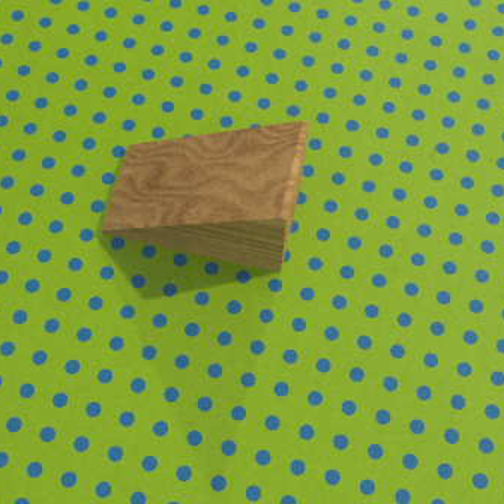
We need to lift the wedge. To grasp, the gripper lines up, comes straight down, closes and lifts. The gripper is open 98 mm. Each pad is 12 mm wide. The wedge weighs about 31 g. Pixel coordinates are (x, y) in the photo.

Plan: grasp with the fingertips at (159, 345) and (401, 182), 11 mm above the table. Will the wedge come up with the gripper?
No
